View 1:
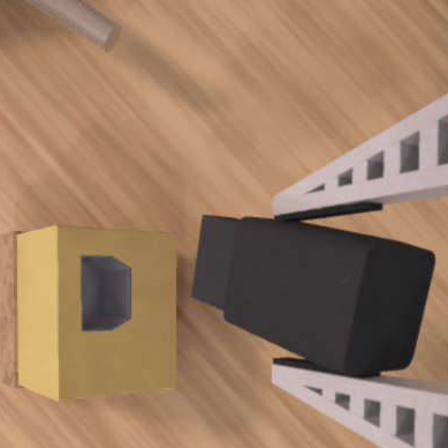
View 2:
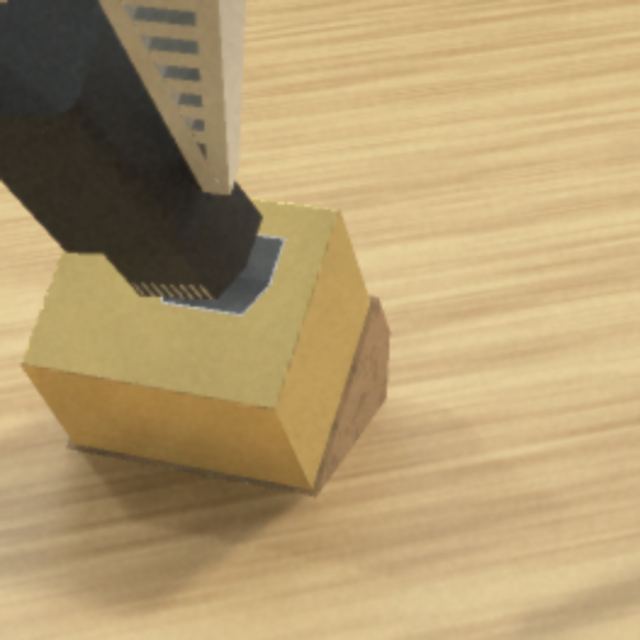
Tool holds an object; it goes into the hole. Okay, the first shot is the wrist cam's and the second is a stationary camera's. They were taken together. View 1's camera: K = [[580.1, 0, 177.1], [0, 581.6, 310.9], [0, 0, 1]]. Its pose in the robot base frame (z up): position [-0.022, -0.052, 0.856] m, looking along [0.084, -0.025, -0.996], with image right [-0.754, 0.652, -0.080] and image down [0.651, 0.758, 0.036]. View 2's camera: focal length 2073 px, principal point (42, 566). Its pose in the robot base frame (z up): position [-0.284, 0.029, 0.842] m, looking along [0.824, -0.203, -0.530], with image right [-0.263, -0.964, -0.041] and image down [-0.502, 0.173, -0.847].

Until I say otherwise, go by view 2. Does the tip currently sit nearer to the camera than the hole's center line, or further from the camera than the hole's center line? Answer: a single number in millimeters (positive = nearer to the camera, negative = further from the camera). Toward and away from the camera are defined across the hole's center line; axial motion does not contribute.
+16

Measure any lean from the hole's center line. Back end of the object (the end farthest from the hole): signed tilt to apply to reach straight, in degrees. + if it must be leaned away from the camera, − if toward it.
-9°

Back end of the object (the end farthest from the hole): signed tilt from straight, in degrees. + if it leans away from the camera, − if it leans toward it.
9°

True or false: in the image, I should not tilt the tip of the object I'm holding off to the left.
False

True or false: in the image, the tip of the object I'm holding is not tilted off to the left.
True

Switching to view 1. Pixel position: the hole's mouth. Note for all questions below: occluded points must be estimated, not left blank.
(106, 293)

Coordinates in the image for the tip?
(220, 257)

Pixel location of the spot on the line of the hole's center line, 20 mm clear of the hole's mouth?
(145, 293)

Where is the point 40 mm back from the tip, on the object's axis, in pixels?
(356, 300)

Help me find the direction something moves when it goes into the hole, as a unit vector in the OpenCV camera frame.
[-0.55, -0.03, 0.83]

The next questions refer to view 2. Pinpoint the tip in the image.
(193, 257)

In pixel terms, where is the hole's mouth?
(214, 269)

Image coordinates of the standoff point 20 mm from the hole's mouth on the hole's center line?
(184, 203)

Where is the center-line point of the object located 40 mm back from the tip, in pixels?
(55, 90)

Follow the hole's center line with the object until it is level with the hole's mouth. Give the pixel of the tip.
(239, 354)

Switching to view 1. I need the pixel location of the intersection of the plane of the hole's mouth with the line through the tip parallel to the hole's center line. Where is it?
(152, 262)
